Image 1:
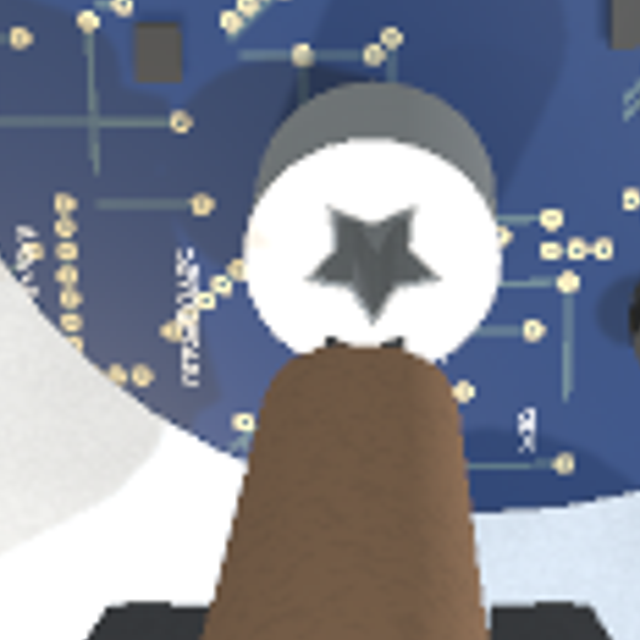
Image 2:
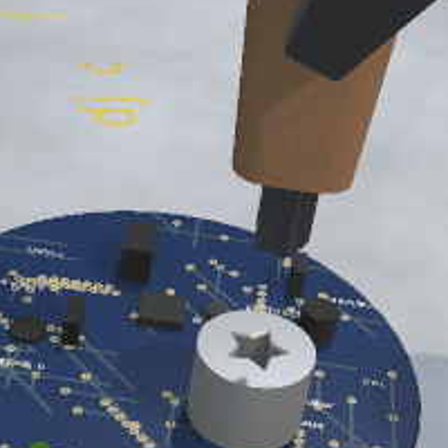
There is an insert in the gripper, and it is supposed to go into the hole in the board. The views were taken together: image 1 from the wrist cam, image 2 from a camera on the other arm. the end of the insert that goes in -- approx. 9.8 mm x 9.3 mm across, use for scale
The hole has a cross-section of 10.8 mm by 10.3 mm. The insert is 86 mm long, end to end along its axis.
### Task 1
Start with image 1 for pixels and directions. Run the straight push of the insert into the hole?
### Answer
Yes. It's lined up and straight, so push it straight in.

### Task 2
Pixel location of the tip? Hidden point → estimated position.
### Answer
(366, 376)

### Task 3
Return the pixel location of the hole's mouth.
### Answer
(372, 260)

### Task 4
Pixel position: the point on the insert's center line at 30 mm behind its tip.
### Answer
(355, 578)

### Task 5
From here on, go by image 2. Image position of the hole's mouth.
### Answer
(256, 347)

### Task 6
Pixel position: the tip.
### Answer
(277, 245)

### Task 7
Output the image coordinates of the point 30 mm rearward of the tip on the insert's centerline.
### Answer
(308, 86)

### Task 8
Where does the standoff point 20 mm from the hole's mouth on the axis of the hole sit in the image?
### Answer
(273, 260)

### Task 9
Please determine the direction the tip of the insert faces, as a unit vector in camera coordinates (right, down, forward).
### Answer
[-0.06, 0.73, 0.68]

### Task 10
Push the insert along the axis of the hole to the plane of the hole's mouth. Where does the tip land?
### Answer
(257, 347)

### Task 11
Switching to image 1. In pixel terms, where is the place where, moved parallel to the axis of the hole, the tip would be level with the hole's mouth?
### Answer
(372, 261)
